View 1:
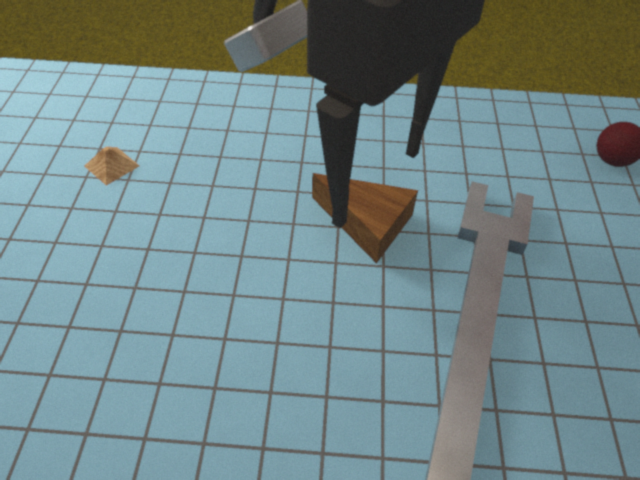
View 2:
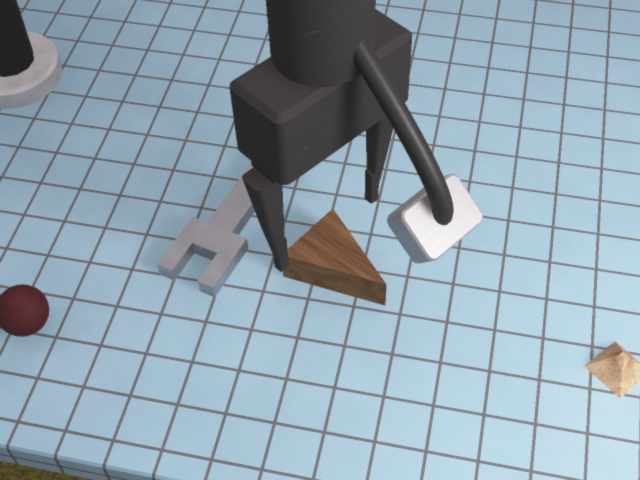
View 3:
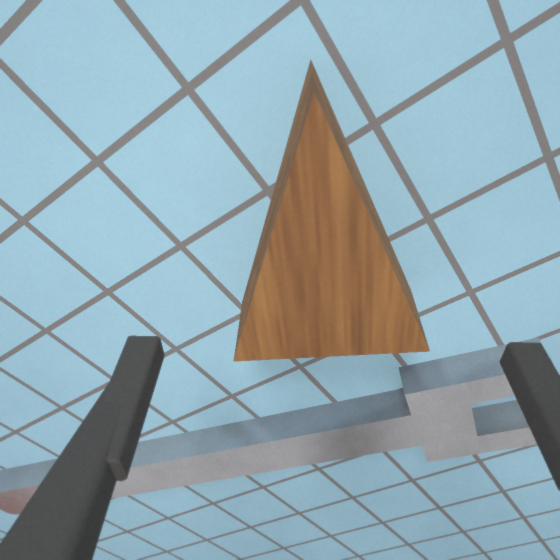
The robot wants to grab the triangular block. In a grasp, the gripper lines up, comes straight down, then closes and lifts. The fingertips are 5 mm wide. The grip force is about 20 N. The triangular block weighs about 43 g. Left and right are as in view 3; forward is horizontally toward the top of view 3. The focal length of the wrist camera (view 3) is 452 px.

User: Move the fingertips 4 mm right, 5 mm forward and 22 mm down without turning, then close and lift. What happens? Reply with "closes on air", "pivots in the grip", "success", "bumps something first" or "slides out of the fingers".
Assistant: success

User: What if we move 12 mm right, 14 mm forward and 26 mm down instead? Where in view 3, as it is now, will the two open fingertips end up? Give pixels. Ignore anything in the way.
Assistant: [219, 245] and [527, 248]

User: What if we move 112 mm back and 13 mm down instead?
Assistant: [211, 504] and [411, 510]

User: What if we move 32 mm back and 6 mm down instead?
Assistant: [184, 404] and [463, 410]

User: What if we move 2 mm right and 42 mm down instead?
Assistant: [198, 252] and [461, 255]

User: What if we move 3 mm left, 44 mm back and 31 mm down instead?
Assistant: [194, 366] and [427, 370]

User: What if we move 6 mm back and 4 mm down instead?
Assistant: [170, 350] and [489, 356]
